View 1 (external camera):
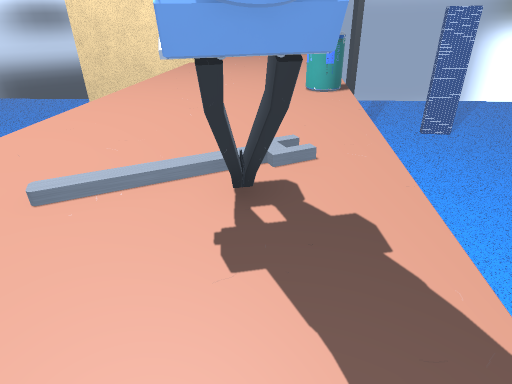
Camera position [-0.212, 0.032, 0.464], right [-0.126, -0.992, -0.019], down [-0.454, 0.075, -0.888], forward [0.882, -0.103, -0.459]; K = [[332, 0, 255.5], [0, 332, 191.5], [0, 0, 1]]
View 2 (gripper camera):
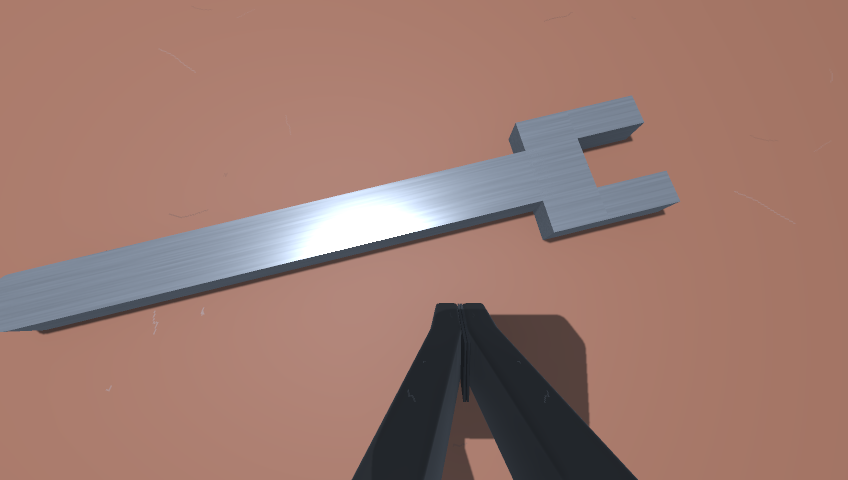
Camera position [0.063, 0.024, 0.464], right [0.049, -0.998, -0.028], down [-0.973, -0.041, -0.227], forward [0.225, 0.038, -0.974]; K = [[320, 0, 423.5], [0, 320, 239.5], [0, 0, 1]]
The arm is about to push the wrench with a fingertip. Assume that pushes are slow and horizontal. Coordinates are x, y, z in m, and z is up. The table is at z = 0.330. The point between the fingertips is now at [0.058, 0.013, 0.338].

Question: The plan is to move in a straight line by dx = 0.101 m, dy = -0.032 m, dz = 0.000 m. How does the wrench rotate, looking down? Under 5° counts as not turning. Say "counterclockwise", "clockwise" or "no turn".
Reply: counterclockwise
